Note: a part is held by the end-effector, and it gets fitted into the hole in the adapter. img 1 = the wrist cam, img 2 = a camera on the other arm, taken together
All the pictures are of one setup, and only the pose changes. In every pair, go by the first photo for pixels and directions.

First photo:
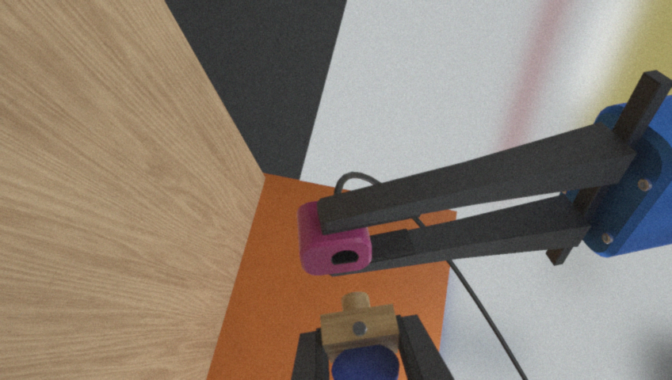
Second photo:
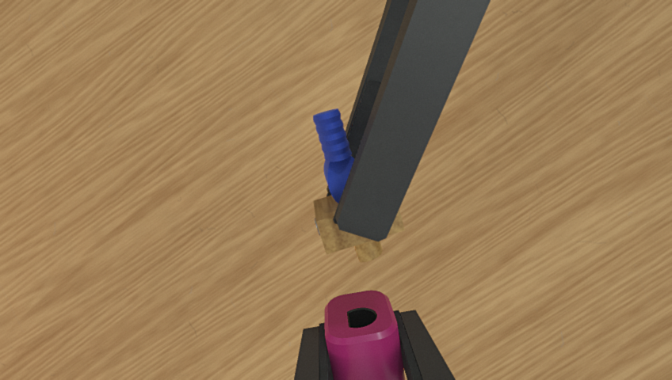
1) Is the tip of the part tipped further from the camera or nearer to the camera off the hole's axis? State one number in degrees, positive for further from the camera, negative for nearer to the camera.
-7

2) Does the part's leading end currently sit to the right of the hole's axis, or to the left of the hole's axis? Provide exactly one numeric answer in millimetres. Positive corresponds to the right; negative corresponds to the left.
1
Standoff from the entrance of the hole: 21 mm

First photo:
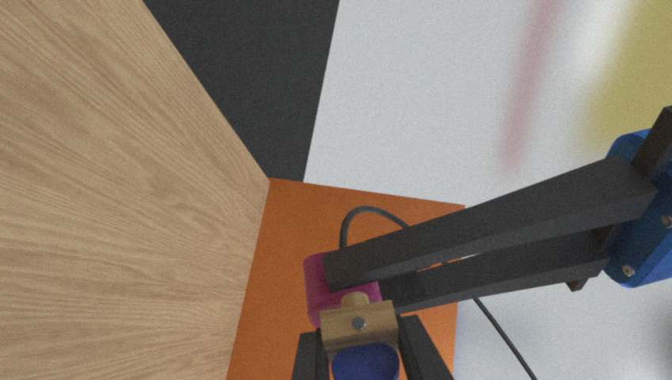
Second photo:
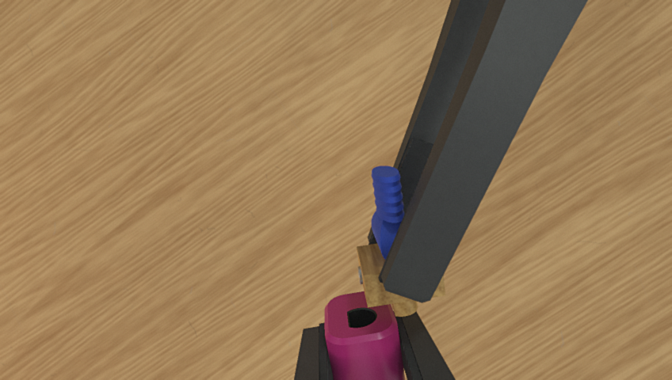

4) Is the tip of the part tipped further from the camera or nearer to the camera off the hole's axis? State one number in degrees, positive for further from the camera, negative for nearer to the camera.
1
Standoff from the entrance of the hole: 1 mm

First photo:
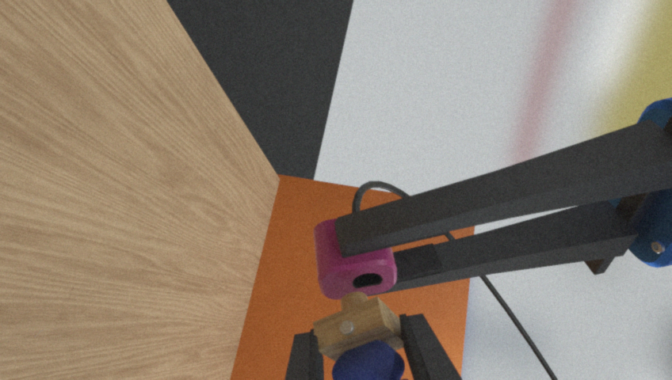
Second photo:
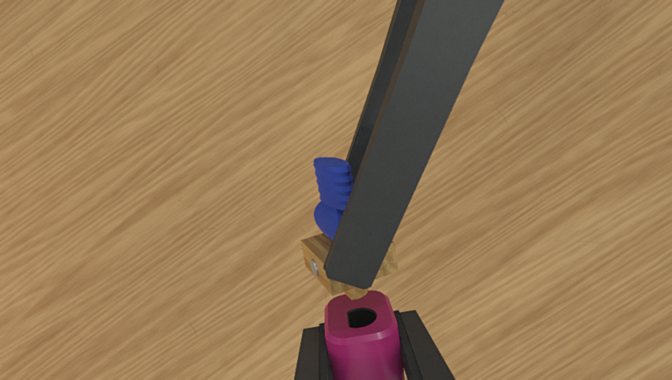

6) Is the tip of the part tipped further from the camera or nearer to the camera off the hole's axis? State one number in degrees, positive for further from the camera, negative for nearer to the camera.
0

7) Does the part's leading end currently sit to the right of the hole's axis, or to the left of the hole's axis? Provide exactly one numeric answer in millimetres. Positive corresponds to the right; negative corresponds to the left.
-6
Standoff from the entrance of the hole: 6 mm

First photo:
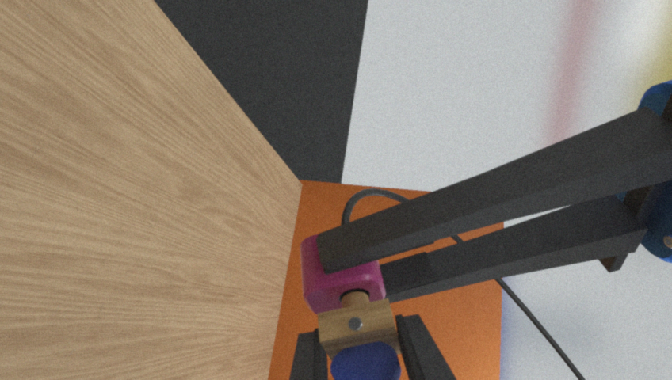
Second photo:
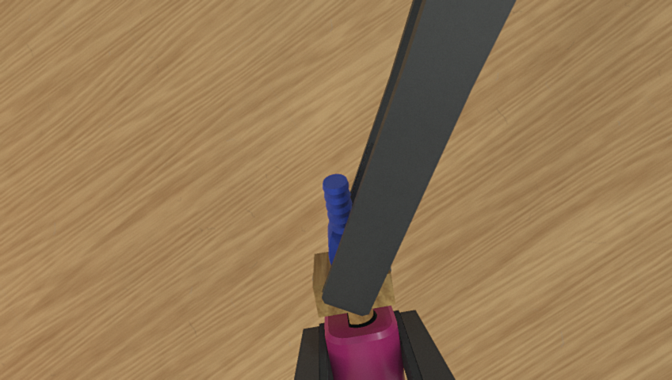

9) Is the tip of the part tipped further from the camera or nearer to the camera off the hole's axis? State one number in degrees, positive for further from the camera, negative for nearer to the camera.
0

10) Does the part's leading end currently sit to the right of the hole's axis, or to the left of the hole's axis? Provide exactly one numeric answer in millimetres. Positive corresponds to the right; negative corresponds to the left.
0
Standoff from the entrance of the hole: 1 mm
